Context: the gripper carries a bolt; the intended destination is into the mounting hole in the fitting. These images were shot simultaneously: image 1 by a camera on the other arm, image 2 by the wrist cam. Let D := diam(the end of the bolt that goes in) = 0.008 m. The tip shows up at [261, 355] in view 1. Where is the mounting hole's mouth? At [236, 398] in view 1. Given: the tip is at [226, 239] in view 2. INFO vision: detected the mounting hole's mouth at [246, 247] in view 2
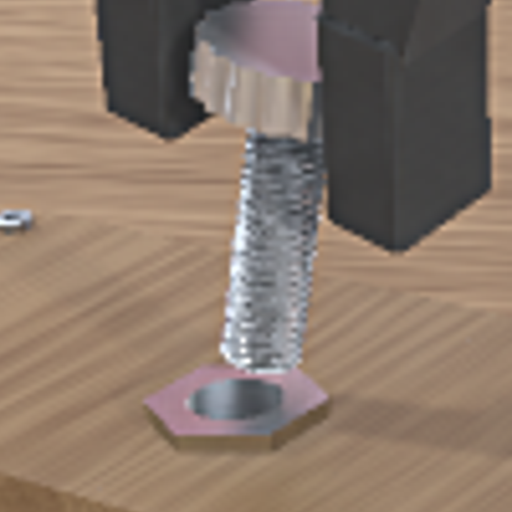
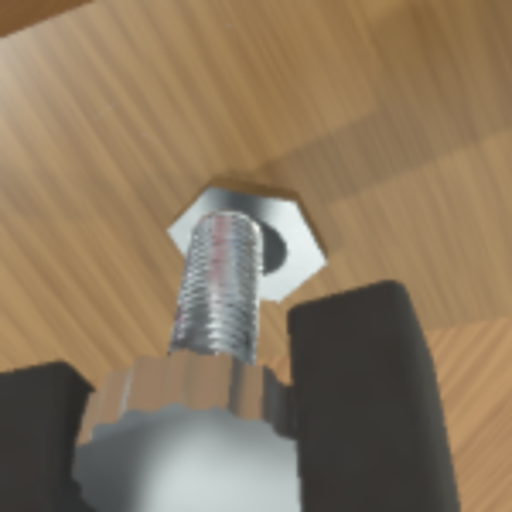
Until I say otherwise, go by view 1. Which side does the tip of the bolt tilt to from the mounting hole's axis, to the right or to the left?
left
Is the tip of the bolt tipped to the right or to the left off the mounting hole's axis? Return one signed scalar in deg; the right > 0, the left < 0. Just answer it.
-10.8
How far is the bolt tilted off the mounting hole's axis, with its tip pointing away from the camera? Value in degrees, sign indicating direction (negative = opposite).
+5.0
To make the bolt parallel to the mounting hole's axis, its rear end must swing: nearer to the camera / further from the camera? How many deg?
further, 5.0°
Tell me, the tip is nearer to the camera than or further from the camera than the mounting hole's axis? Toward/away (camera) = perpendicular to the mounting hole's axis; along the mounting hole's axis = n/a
further
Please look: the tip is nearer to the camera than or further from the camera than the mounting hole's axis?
further
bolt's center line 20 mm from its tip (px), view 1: [284, 169]
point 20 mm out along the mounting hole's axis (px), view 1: [217, 205]
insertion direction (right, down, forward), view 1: [0.06, 0.90, 0.43]
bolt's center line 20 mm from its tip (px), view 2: [209, 370]
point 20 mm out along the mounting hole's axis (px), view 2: [202, 388]
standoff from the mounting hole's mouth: 3.0 mm
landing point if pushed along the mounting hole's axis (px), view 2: [232, 220]
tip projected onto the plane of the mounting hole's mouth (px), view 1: [263, 383]
